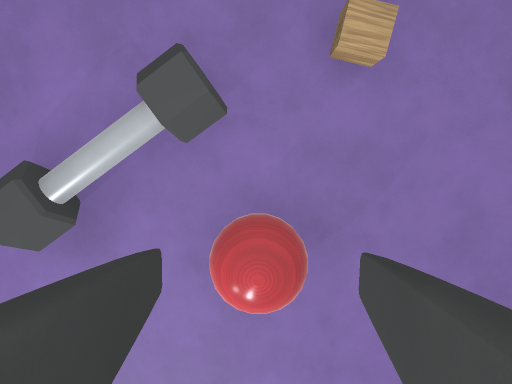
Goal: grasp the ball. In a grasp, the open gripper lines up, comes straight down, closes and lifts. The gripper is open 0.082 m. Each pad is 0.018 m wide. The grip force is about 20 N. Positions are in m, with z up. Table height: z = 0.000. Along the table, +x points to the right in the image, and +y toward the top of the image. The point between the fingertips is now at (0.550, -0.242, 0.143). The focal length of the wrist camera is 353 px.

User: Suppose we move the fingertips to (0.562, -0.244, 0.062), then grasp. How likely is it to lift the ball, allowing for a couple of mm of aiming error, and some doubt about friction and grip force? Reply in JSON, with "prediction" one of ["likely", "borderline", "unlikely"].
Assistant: {"prediction": "unlikely"}

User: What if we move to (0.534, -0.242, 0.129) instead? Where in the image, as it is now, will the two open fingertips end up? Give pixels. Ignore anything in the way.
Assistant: (135, 259) and (315, 262)

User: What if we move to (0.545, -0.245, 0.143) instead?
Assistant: (148, 275) and (345, 279)

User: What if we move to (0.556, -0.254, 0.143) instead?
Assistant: (176, 297) and (371, 301)

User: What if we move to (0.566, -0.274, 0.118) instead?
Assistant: (209, 313) and (374, 317)
